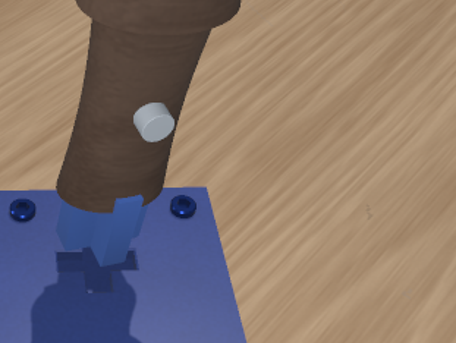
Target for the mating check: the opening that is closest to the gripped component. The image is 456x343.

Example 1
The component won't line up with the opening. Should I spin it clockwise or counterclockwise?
Spin it 16.4° clockwise.

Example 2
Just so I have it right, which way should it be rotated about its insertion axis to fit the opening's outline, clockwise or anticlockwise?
Clockwise

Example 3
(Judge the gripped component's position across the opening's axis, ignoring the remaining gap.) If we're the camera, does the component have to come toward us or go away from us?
away from us

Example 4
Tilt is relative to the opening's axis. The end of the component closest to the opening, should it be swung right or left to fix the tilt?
It should be swung right.
